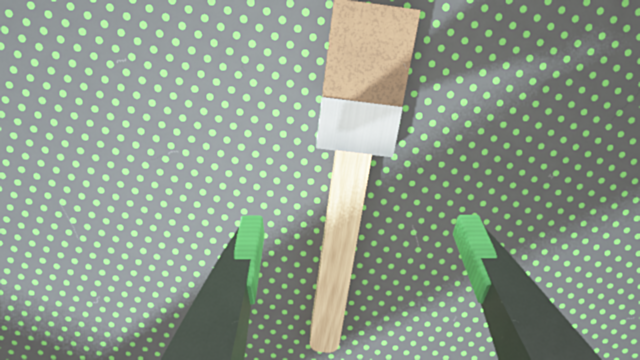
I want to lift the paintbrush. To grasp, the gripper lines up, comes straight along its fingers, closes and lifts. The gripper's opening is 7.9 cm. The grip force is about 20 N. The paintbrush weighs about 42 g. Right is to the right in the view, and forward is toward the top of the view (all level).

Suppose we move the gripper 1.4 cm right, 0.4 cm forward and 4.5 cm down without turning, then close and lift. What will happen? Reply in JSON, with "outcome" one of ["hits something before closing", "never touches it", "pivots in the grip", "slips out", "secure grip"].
{"outcome": "never touches it"}
